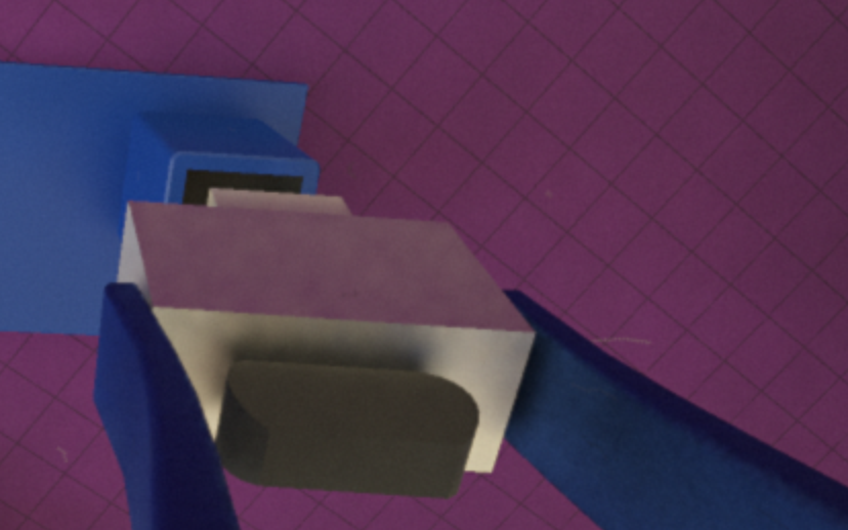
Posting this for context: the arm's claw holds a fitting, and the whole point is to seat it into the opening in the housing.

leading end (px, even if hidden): (262, 247)
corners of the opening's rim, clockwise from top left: (187, 168), (303, 176), (283, 287), (169, 281)
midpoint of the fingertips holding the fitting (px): (302, 340)
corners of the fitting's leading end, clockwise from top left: (211, 188), (335, 196), (312, 303), (193, 295)
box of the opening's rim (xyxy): [169, 168, 303, 287]
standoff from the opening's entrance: 14 mm
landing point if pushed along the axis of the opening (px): (230, 213)

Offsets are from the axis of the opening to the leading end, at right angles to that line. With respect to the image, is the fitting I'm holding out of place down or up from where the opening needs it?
up

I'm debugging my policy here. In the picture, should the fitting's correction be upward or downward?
Downward

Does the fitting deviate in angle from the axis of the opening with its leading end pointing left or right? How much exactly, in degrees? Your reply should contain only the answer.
right, 6.7°

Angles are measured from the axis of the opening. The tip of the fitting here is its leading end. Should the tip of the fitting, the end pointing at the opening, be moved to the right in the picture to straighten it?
No

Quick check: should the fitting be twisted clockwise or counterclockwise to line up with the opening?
clockwise

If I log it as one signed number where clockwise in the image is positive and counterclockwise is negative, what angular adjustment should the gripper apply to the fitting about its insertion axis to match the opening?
1.9°

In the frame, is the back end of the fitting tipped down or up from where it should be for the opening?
down
